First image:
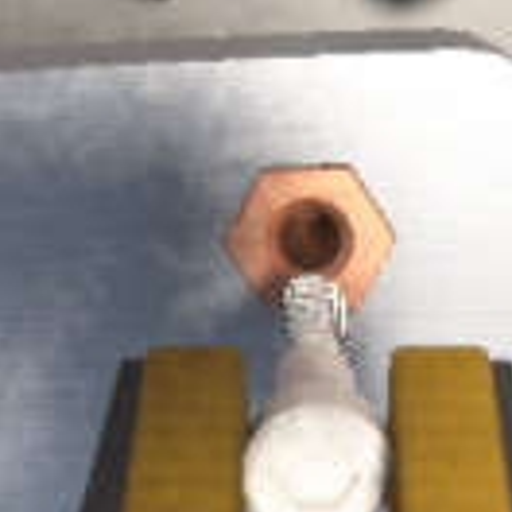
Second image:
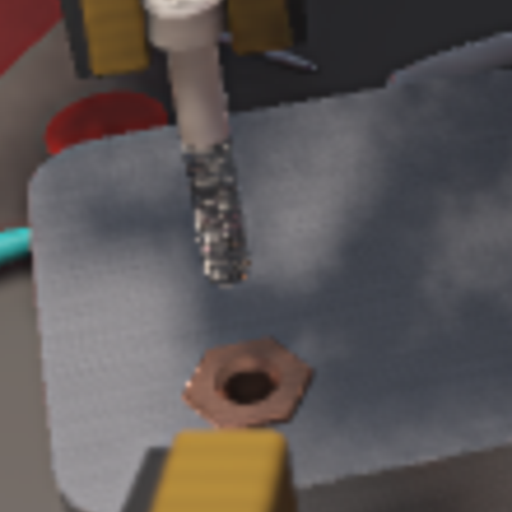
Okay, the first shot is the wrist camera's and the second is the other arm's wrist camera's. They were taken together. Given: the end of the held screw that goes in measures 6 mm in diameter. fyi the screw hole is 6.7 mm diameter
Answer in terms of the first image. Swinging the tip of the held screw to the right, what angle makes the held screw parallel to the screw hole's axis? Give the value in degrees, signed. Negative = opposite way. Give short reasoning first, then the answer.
Tip at (310, 305)
30 mm back along its center line: (315, 416)
If it were straight, that would be at (308, 420)
The difference has a component of 6.4 px to the right
At about 14.42 px/mm, that's 6.4 / 14.42 = 0.4 mm
Its back end leans asin(0.4 / 30) = 1° that way, so its tip points to the left
Answer: +1

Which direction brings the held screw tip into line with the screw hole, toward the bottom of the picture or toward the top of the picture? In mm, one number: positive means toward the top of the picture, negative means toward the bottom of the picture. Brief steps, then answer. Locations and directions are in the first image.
Tip at (310, 305), screw hole at (309, 242)
Gap along the axis ≈ 17.3 mm
Pushed straight in, it lands at (311, 260)
Its miss has a component of 18.0 px toward the bottom of the picture
Scale that way ≈ 9.63 px/mm
Offset = 18.0 / 9.63 = 1.9 mm
Answer: +1.9
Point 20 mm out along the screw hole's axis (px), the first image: (308, 293)
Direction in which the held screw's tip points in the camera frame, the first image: [-0.01, -0.28, 0.96]
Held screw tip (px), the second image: (228, 271)
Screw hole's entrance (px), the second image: (247, 379)
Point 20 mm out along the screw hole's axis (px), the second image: (229, 263)
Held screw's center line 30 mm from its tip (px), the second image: (195, 74)
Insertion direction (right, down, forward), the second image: [-0.03, 0.70, 0.72]
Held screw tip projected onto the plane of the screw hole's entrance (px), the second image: (244, 370)
